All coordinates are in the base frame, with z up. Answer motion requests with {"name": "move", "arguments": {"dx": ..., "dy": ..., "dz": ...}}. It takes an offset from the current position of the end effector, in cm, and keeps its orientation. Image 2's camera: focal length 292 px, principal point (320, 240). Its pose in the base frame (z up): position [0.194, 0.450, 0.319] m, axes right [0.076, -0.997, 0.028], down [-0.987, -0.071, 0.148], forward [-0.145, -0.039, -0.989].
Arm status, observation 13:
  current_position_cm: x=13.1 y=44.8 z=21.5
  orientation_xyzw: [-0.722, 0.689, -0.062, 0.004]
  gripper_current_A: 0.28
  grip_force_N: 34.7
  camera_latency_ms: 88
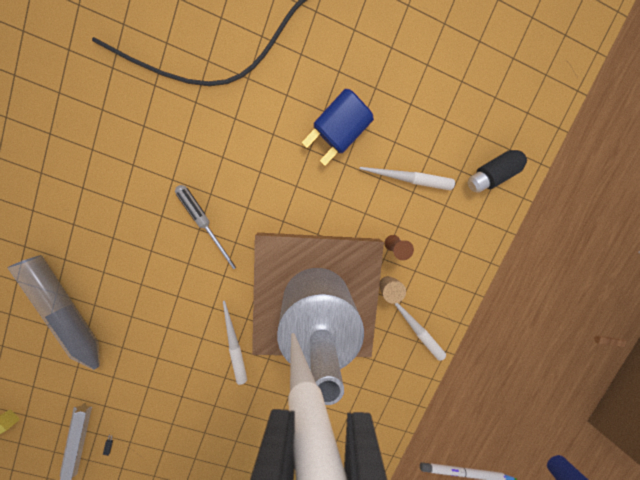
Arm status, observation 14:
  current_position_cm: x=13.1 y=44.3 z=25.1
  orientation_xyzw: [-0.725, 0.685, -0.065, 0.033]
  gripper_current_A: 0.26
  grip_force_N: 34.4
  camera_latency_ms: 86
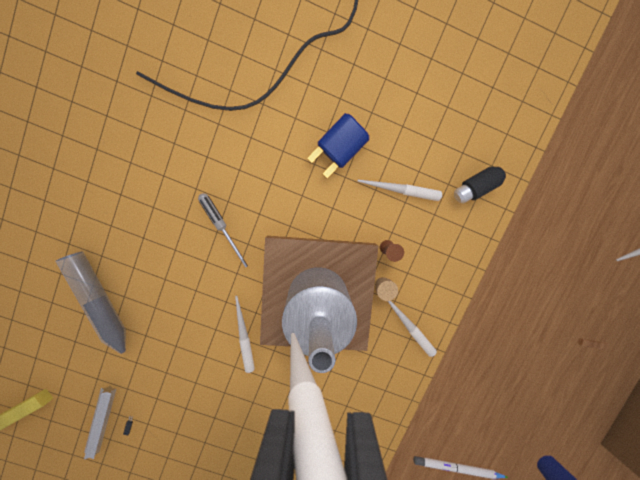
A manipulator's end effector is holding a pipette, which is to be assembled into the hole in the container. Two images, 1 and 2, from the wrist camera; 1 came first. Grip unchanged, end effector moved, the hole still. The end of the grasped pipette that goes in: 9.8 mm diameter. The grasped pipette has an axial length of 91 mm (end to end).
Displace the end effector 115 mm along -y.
{"name": "move", "arguments": {"dx": 0.0, "dy": -11.5, "dz": 0.0}}

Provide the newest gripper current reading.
0.26 A
